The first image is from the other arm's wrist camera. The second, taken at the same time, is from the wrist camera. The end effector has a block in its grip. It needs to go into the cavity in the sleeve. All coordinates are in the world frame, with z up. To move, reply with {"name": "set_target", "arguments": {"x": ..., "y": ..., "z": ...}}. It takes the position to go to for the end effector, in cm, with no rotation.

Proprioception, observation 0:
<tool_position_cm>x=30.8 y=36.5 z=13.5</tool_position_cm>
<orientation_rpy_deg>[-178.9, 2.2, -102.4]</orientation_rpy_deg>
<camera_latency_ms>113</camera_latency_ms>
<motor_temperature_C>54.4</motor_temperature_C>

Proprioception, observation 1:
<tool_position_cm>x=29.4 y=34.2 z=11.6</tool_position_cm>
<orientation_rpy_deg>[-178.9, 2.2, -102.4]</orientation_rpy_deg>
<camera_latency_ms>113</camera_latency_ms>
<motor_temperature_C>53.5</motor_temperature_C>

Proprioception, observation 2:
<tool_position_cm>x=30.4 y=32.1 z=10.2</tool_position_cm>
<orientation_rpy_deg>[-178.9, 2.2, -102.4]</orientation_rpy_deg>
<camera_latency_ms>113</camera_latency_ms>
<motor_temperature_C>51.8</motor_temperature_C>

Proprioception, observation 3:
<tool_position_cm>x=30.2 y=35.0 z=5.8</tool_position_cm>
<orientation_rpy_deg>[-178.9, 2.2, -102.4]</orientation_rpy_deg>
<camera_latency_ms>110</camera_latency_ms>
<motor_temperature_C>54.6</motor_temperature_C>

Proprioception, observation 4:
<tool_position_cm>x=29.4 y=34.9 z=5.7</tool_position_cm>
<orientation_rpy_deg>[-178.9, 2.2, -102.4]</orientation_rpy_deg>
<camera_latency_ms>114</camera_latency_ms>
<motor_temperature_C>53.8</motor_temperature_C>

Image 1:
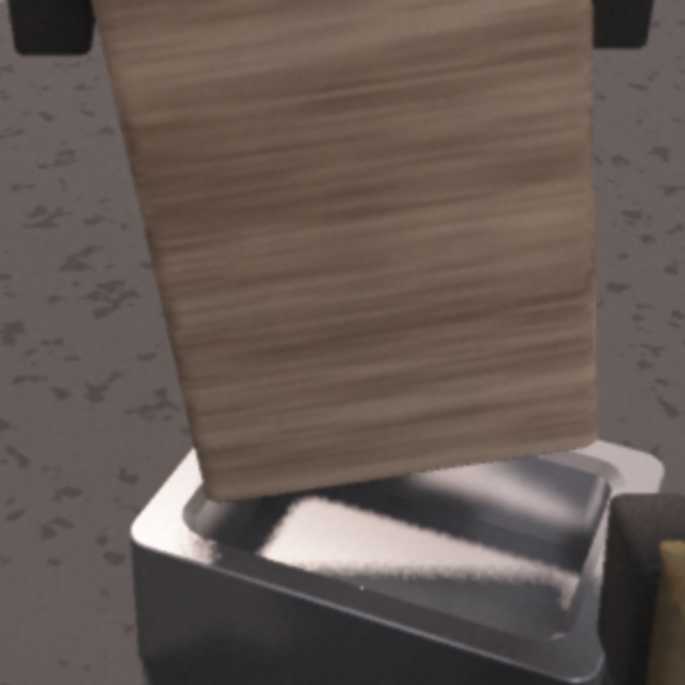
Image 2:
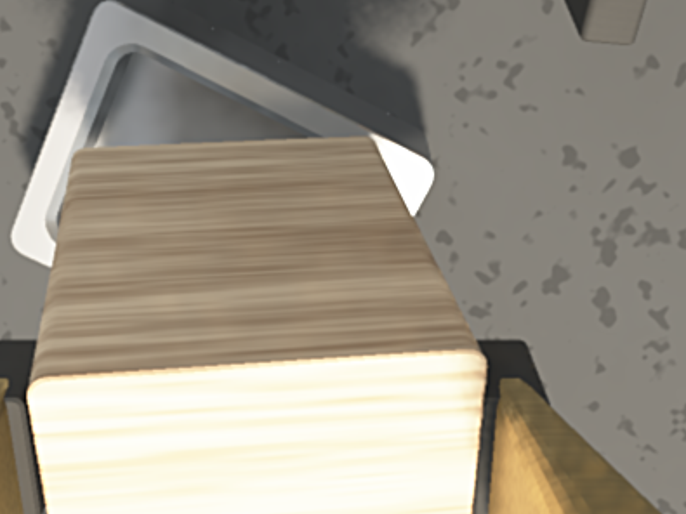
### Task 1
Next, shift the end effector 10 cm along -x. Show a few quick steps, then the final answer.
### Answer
Now at x=29.4 y=34.9 z=5.7
Move by x=-10.0 y=0.0 z=0.0
x: 29.4 - 10.0 = 19.4
y: 34.9 + 0.0 = 34.9
z: 5.7 + 0.0 = 5.7
Answer: {"name": "set_target", "arguments": {"x": 19.4, "y": 34.9, "z": 5.7}}
